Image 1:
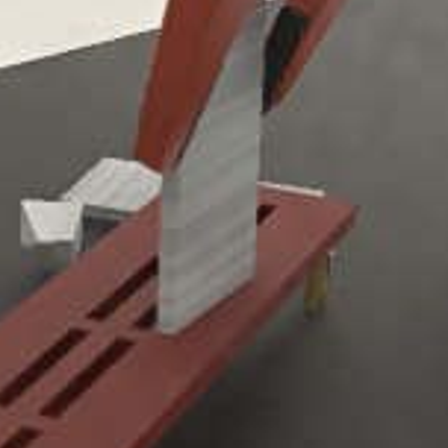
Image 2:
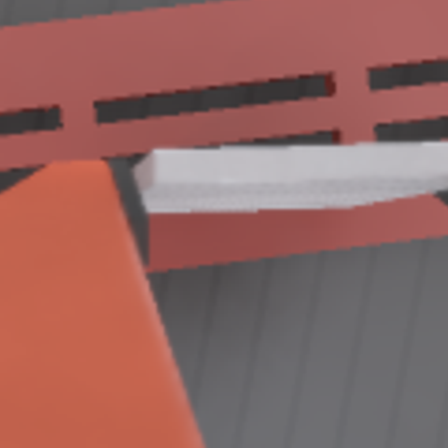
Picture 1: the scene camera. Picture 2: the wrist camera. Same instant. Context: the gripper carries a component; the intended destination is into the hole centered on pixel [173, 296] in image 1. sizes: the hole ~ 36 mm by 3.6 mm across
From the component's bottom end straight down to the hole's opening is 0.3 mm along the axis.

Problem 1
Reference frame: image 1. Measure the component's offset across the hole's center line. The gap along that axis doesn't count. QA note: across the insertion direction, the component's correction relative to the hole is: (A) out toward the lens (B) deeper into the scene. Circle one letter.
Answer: B
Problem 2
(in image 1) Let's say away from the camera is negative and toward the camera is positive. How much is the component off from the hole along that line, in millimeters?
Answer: +2.3 mm
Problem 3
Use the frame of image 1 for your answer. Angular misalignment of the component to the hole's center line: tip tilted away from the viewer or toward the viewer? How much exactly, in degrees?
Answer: toward, 1°
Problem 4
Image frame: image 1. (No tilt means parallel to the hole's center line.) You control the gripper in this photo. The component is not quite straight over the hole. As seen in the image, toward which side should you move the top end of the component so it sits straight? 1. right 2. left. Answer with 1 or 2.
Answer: 1
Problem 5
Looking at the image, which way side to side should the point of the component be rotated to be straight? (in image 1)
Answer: Left
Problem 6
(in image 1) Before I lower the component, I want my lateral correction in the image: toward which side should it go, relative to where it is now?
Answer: The left.
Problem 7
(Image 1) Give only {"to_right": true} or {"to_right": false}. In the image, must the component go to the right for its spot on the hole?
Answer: {"to_right": false}
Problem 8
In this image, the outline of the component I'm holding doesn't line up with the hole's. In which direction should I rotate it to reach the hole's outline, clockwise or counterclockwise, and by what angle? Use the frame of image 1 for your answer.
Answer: Counterclockwise, 5°.
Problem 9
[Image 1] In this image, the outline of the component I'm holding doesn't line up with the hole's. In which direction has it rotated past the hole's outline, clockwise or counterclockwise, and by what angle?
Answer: Clockwise, 5°.
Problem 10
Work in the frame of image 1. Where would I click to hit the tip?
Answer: (207,302)
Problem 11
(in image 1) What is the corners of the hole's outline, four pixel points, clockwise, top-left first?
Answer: (128,327), (196,264), (214,267), (147,331)
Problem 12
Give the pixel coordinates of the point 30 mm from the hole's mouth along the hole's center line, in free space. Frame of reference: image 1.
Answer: (185,140)
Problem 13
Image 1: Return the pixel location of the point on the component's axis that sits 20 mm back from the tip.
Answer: (211,198)
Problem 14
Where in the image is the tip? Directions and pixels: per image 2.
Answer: (226,200)
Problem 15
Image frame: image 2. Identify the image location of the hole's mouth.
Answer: (221,155)
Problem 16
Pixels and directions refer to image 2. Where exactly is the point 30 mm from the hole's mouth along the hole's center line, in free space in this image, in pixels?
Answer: (270,141)
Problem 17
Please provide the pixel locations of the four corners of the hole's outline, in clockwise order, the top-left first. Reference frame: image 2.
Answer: (100,157), (340,128), (343,152), (103,182)
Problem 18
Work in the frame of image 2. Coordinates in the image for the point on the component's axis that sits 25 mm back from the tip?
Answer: (265,187)
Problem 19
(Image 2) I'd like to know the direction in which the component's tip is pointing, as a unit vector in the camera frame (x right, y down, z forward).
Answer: [-0.01, 0.04, 1.00]
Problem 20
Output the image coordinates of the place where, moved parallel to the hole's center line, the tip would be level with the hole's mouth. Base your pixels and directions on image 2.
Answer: (225,200)
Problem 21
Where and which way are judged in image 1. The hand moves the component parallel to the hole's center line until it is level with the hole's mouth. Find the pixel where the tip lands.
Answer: (207,303)
